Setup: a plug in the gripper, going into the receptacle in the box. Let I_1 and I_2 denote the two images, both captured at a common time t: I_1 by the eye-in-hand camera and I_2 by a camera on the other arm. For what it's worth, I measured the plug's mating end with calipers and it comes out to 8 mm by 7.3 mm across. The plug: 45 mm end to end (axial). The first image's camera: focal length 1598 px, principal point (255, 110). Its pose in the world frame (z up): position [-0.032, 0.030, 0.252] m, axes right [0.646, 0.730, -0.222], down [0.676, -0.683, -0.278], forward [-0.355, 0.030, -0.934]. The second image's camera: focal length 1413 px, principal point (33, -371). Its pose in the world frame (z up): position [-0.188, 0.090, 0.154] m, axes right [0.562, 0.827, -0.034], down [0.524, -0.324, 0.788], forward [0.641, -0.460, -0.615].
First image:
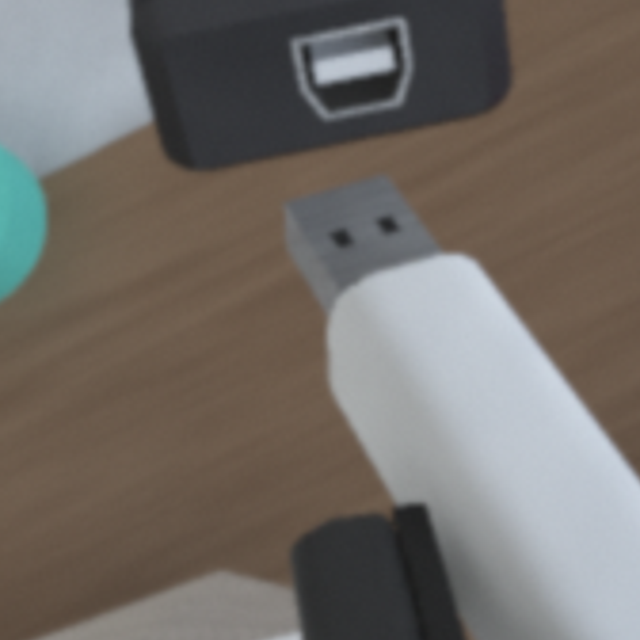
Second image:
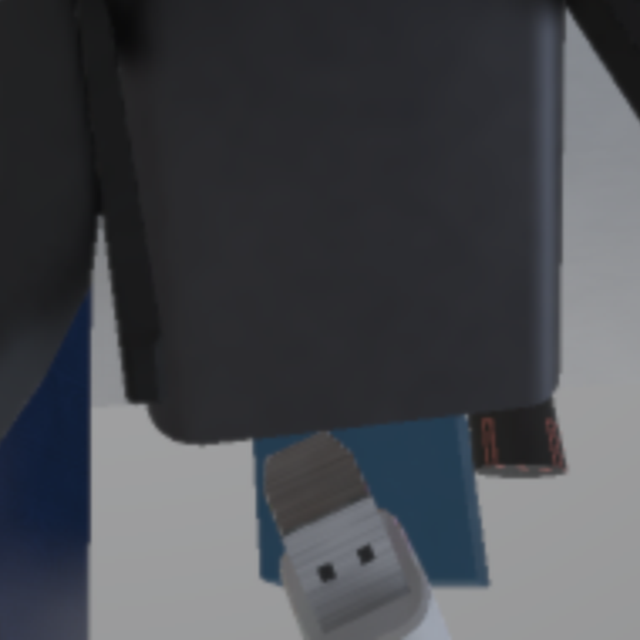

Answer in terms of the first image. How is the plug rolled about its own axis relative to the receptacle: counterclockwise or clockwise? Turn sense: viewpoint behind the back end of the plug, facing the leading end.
clockwise

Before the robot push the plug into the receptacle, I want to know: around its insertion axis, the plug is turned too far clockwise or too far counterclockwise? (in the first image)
Too far clockwise

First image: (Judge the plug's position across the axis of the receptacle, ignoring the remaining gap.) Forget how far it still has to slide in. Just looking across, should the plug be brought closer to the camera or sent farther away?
closer

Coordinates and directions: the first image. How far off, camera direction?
2.2 mm too far from the camera.

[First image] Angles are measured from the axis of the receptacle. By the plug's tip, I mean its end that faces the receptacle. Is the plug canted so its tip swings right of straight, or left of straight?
Left

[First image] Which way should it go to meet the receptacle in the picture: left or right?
Right
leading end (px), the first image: (335, 224)
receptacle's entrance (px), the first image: (355, 71)
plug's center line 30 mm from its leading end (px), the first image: (528, 517)
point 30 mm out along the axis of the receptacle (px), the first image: (420, 332)
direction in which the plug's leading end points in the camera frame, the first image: [-0.35, -0.53, 0.77]
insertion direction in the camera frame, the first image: [-0.09, -0.60, 0.80]
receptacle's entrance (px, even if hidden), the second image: (360, 346)
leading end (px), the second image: (309, 477)
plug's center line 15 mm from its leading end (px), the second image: (361, 599)
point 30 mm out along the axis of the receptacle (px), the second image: (371, 630)
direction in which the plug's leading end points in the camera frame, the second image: [-0.36, -0.88, -0.30]
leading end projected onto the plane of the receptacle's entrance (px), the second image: (301, 329)
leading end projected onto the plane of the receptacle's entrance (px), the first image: (310, 103)

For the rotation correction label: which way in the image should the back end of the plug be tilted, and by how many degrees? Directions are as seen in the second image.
Left, 14.7°

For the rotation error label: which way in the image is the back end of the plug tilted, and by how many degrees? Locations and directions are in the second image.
Right, 14.7°

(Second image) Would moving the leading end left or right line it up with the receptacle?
right
